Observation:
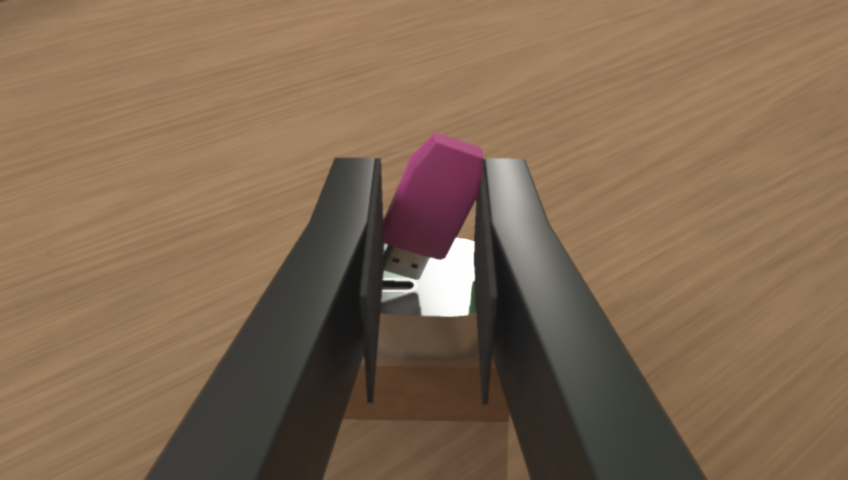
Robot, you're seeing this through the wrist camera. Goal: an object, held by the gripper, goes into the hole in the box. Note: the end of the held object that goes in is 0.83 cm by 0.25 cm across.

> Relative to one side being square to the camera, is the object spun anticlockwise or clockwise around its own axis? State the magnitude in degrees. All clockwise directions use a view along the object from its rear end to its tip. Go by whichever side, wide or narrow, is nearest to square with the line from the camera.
anticlockwise, 13°
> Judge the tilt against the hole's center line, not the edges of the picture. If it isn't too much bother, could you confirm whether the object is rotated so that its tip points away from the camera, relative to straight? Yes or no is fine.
Yes
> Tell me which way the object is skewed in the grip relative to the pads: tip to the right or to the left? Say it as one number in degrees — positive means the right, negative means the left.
-21
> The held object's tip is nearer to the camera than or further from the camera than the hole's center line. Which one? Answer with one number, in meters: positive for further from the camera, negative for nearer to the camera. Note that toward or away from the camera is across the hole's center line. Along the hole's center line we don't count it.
0.000
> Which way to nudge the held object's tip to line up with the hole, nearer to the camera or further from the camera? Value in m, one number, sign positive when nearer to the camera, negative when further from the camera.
0.000
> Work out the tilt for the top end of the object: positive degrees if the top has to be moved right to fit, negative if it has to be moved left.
-21°
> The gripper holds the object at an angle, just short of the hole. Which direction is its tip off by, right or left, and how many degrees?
Left, 21 degrees
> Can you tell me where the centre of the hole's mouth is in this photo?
(391, 285)
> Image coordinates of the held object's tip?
(399, 272)
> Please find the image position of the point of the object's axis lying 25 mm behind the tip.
(449, 164)
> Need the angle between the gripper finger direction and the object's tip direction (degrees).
91°
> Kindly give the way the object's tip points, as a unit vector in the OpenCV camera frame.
[-0.36, 0.75, 0.56]
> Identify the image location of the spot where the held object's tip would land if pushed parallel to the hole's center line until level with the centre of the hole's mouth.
(399, 284)
